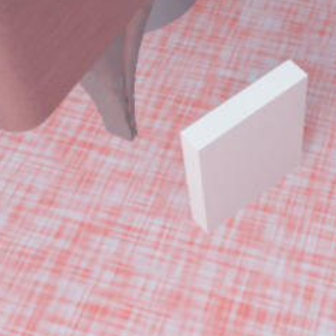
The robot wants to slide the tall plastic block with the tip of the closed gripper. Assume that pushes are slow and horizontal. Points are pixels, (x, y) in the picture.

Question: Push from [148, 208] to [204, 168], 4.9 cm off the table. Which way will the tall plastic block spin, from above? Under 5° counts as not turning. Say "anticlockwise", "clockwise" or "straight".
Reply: straight
